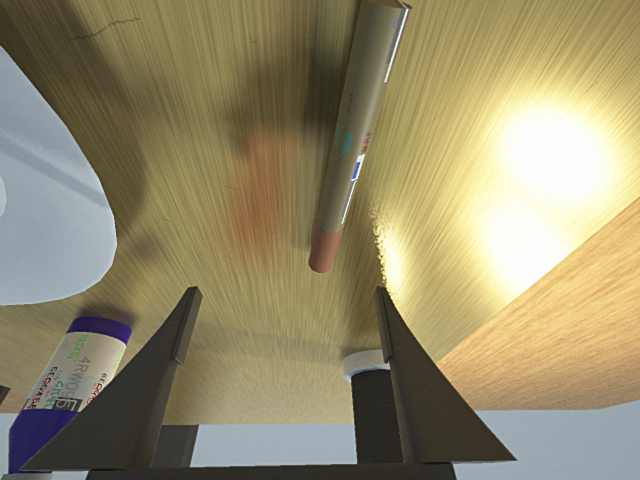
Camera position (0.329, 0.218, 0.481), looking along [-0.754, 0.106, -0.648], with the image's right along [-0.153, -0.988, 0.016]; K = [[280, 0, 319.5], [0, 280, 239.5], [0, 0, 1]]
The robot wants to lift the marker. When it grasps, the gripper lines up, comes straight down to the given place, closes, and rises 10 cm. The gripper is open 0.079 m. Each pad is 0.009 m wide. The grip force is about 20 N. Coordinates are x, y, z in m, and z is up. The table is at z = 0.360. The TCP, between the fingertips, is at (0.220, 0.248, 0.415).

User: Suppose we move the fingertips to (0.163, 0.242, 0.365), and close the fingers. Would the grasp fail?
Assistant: Yes

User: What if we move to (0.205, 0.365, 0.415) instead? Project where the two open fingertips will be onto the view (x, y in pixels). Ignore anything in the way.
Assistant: (8, 324) and (159, 324)
